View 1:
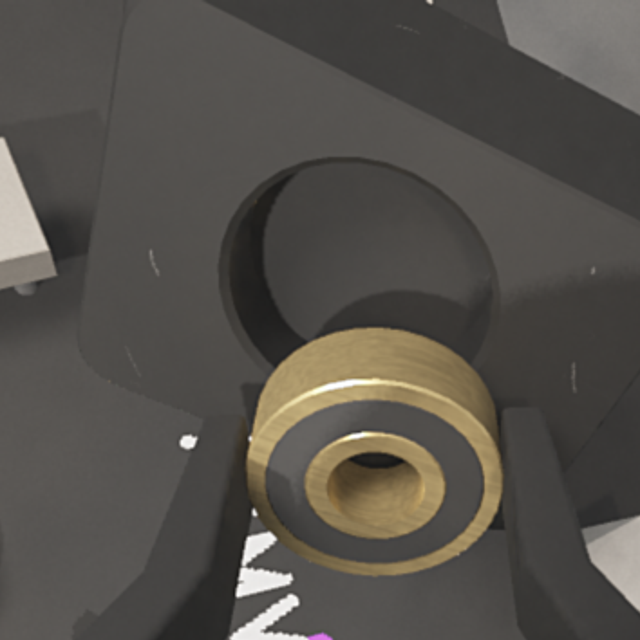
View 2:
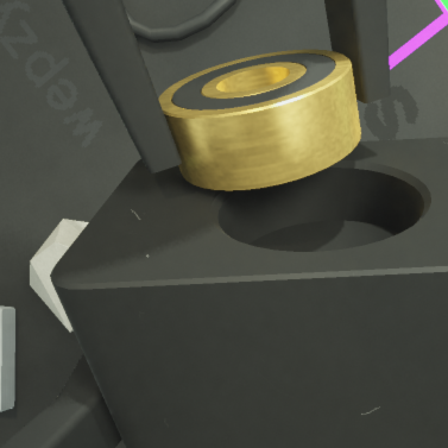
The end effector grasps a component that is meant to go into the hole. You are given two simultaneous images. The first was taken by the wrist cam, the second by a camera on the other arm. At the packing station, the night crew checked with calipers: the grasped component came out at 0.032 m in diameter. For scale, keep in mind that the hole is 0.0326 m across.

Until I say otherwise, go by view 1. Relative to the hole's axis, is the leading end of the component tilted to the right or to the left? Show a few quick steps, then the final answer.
Leading end at [377, 434]
10 mm back along its center line: [375, 483]
If it were straight, that would be at [366, 482]
The difference has a component of 9.5 px to the right
At about 8.0 px/mm, that's 9.5 / 8.0 = 1.2 mm
Its back end leans asin(1.2 / 10) = 7° that way, so its leading end points to the left
=> Left
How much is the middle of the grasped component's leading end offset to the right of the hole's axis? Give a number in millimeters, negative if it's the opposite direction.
6.7
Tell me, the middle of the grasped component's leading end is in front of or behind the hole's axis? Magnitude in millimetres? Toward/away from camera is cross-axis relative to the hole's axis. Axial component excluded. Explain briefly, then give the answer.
View 1: leading end at [377, 434], hole at [358, 302]
View 2: leading end at [270, 147], hole at [320, 198]
Let g be the gap along the axis, d the offset away from view 1's camera, and s the offset to the right in view 1
s ≈ 6.7 mm
In view 1 it looks 15.2 mm out along the axis: 0.51 g + 0.86 d - 0.05 s = 15.2
In view 2 it looks 9.2 mm out along the axis: 0.92 g + 0.39 d - 0.03 s = 9.2
Solving: g = 3.4 mm, d = 16.0 mm
=> Behind, 16.0 mm
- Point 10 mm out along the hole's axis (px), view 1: [344, 346]
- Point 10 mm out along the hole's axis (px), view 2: [315, 133]
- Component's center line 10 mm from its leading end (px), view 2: [255, 87]
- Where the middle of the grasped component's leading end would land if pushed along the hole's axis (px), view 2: [273, 167]
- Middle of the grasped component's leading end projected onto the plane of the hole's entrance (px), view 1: [381, 419]
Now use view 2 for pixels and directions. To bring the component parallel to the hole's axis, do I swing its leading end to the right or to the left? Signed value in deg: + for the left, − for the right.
7
